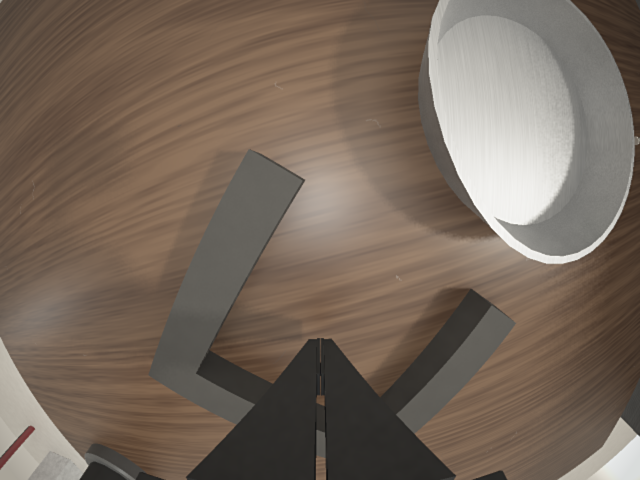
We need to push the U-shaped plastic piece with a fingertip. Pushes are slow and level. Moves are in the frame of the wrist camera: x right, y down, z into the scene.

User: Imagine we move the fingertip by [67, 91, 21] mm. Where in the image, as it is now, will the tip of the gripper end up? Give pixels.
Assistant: [418, 447]

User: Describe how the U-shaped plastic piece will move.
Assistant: It slides, and turns clockwise by about 10° (seen from above).
